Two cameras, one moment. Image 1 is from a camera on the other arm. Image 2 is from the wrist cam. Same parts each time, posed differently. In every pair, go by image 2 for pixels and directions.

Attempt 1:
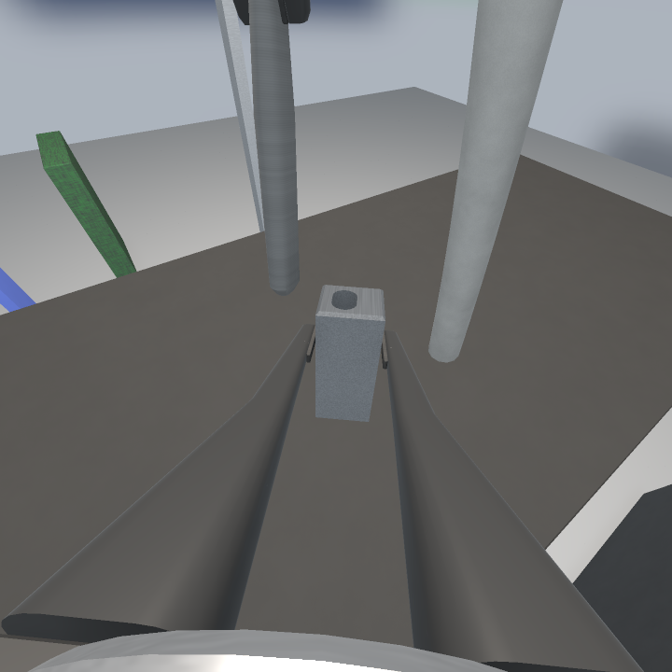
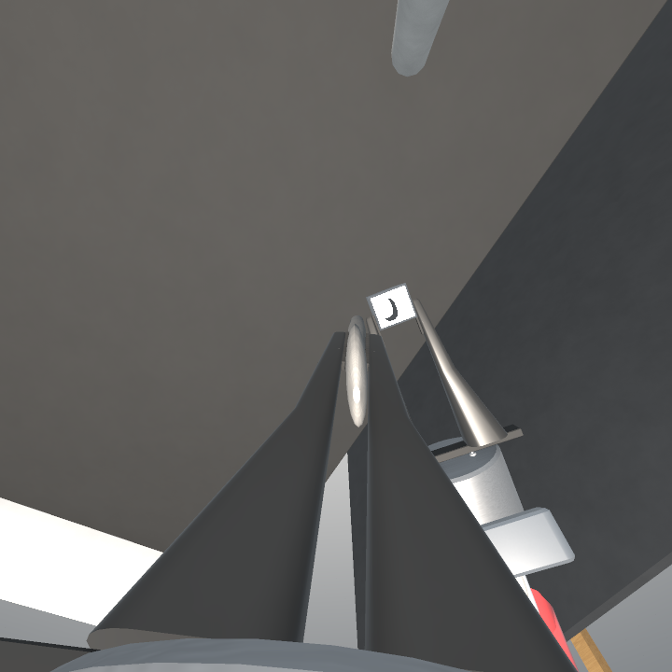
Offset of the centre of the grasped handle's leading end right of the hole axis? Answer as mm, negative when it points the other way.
-23.4

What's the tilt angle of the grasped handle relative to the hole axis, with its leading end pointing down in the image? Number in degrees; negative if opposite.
0

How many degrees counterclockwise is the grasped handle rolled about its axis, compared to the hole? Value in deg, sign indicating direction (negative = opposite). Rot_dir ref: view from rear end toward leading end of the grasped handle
-19
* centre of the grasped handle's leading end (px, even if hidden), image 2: (357, 325)

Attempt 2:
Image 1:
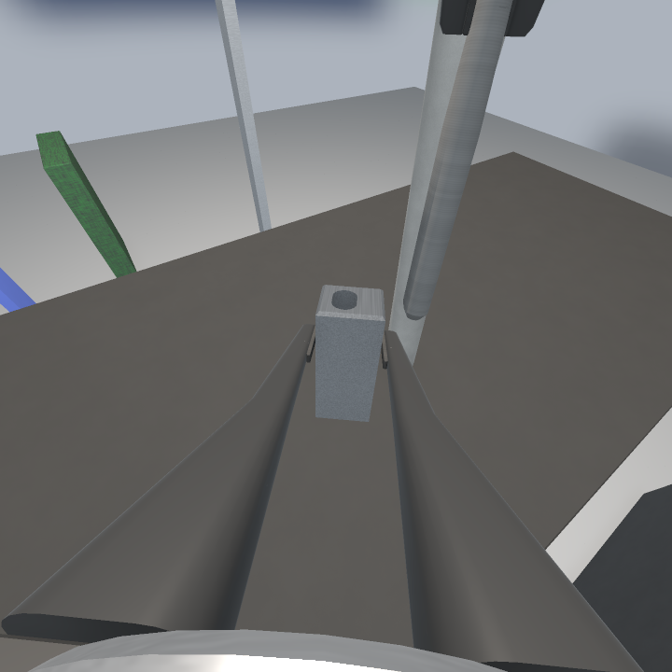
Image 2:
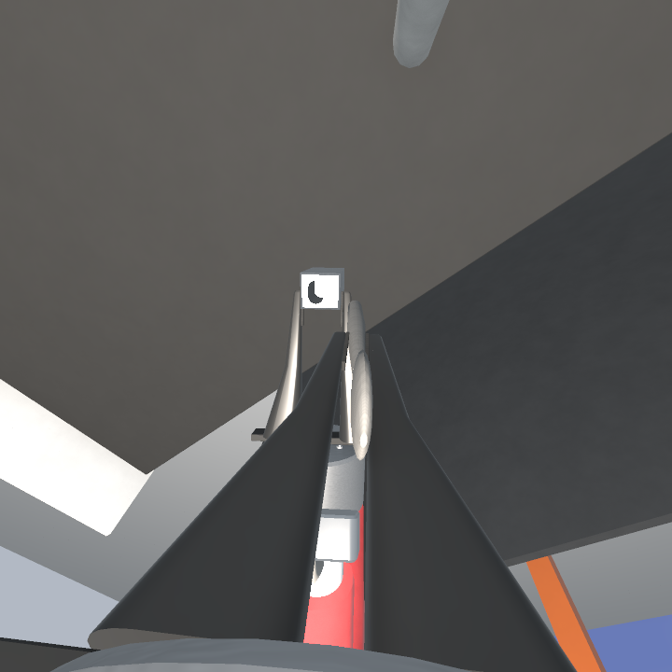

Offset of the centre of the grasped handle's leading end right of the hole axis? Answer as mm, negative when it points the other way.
28.7

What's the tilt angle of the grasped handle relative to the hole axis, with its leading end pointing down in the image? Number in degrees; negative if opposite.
0

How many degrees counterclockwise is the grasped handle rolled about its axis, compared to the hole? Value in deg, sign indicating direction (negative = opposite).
-2
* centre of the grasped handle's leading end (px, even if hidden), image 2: (354, 310)

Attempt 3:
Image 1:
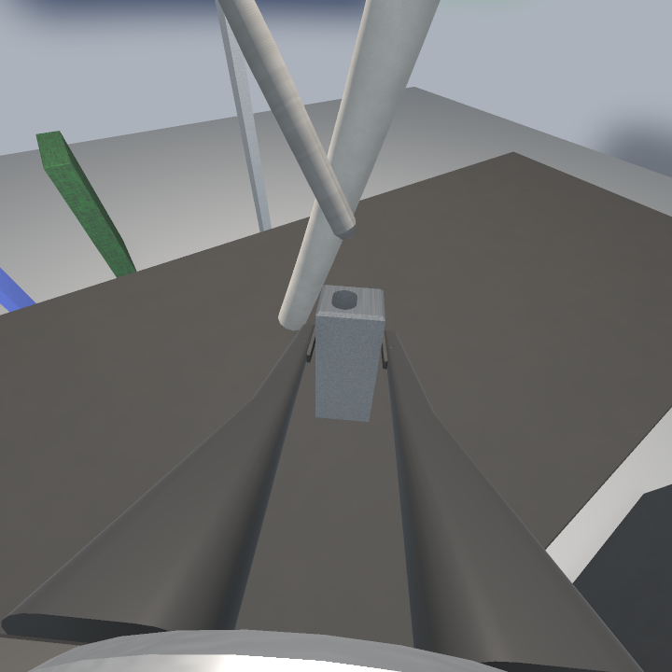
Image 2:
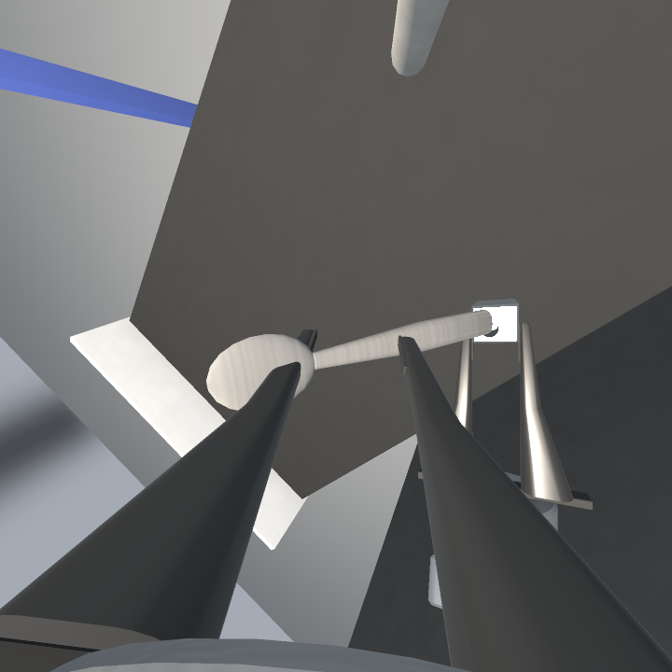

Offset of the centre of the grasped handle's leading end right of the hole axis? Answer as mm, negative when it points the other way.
-0.8

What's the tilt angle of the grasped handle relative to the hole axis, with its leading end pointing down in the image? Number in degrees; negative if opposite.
-3

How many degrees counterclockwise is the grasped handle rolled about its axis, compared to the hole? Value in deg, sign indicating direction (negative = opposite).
5
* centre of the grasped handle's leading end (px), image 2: (487, 321)

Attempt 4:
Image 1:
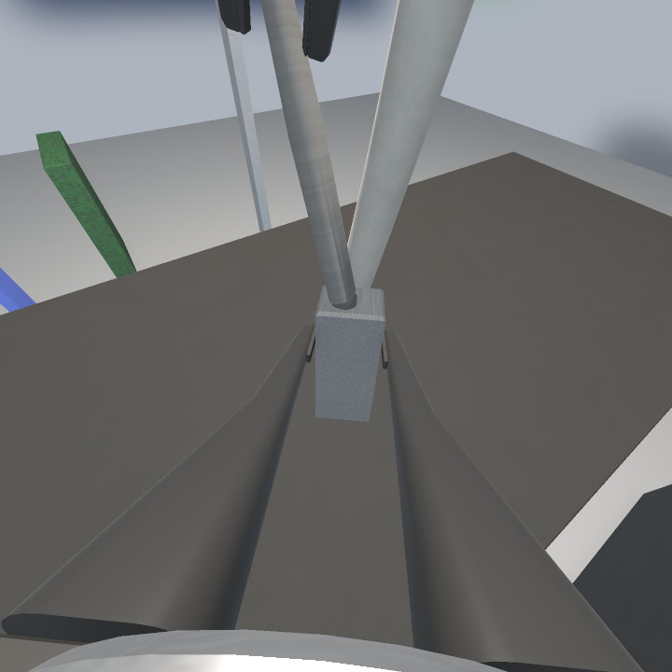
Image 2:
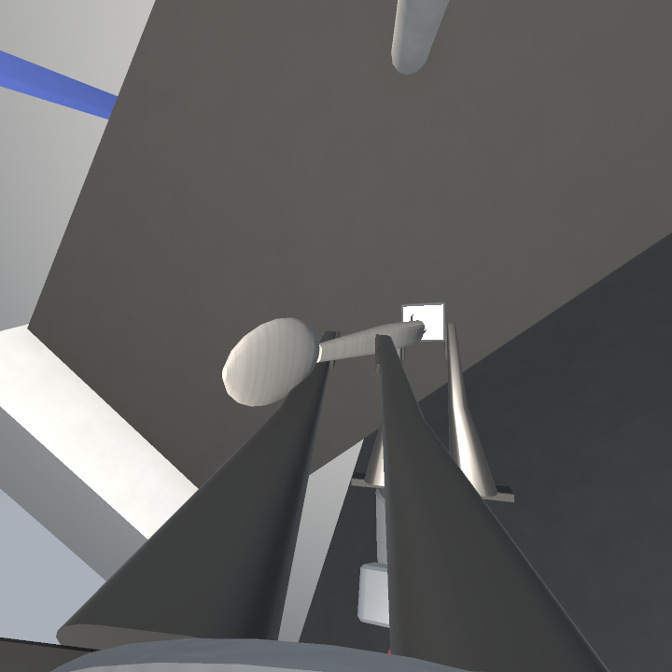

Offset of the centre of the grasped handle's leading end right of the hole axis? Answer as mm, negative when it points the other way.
0.4

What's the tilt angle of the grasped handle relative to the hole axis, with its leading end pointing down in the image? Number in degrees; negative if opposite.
1

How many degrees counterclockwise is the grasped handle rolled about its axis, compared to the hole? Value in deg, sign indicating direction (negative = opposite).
-15
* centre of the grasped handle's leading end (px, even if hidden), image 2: (418, 330)

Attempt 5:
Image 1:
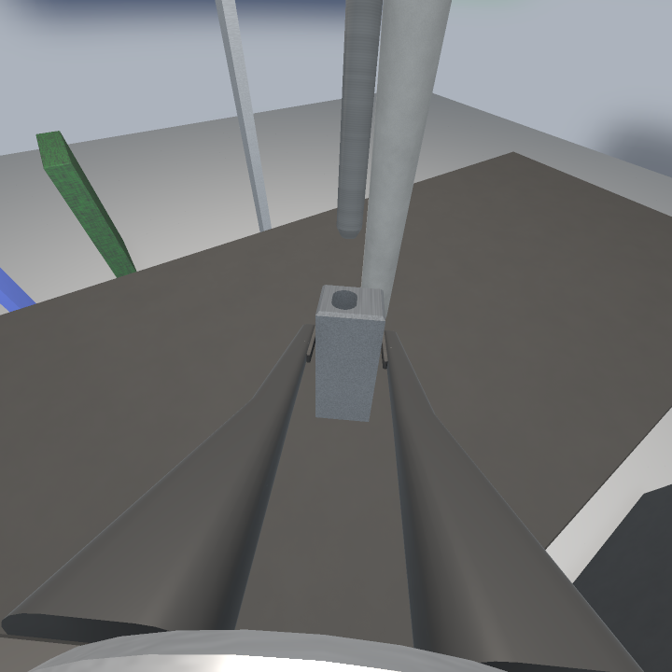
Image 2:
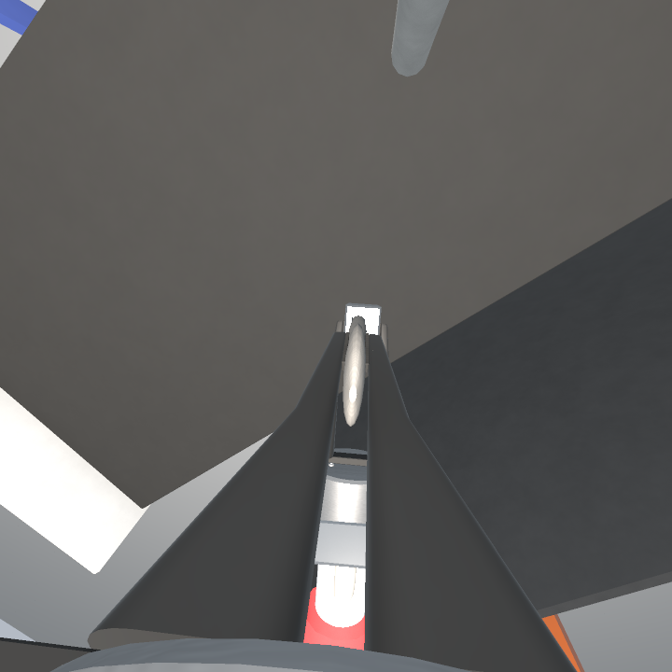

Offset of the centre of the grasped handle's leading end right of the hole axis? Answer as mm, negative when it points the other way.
0.0

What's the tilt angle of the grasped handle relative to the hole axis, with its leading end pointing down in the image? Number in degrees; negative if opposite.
0

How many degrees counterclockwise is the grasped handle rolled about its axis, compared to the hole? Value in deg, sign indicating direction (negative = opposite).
0
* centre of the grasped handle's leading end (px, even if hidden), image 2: (358, 325)
